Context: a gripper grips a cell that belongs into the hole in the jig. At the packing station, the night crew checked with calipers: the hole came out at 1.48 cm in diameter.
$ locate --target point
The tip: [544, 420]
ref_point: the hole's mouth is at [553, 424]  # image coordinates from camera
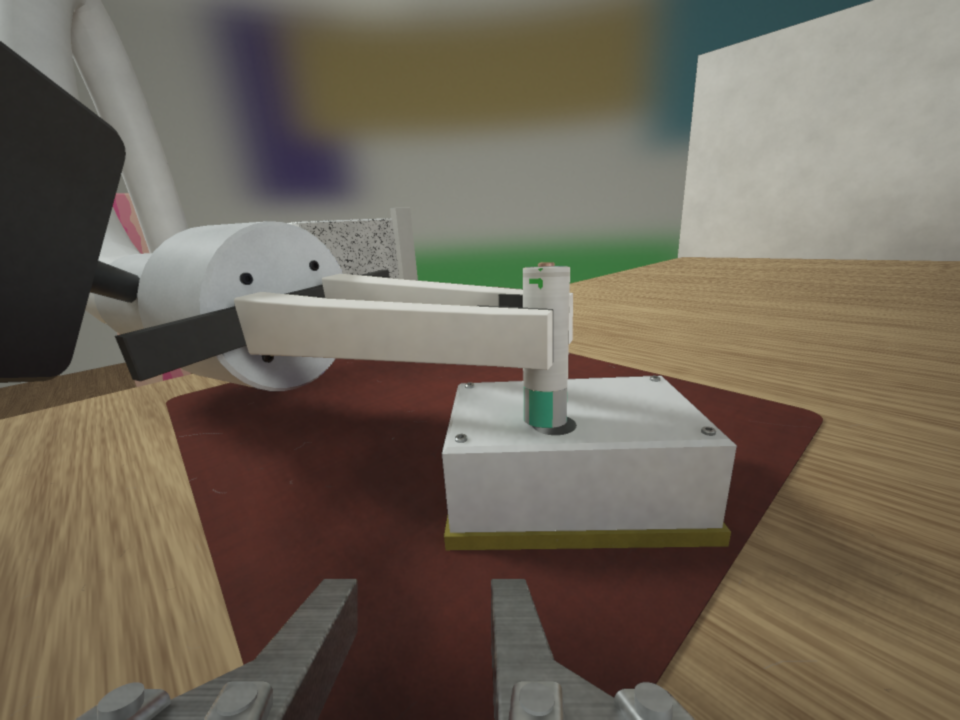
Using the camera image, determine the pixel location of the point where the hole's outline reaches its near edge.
[554, 435]

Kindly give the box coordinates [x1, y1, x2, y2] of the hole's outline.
[531, 414, 576, 435]

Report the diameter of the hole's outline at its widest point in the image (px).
45

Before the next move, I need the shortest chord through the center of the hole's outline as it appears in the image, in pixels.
21

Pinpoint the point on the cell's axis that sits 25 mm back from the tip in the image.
[545, 347]

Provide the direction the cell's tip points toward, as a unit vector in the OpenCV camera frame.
[0.03, 0.98, 0.21]

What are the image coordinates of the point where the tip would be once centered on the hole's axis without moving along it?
[553, 421]

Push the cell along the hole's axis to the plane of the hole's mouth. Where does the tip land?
[544, 423]

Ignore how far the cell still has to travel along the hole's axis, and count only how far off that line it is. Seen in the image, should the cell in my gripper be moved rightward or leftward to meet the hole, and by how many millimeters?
Rightward, 3.0 mm

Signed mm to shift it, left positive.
-3.0 mm

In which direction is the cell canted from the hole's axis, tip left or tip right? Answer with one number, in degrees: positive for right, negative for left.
-1

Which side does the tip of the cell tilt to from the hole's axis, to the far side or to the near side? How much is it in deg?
7° to the near side

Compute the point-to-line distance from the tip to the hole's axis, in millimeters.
3.0
